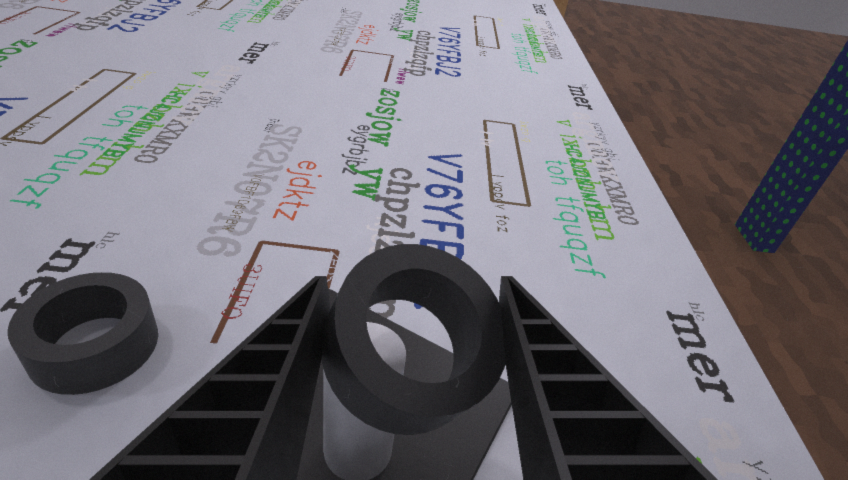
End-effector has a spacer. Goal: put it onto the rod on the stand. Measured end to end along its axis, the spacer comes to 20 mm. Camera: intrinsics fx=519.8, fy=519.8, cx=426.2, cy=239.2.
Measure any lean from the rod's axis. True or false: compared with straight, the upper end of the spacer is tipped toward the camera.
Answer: True

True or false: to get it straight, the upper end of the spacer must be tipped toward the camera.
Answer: False

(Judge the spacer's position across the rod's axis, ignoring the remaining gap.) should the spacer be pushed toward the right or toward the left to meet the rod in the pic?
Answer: toward the left

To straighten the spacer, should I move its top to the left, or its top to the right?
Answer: Top to the left

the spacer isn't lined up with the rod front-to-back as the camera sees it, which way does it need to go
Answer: back, away from the camera

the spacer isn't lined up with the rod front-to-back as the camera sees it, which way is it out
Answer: forward, toward the camera
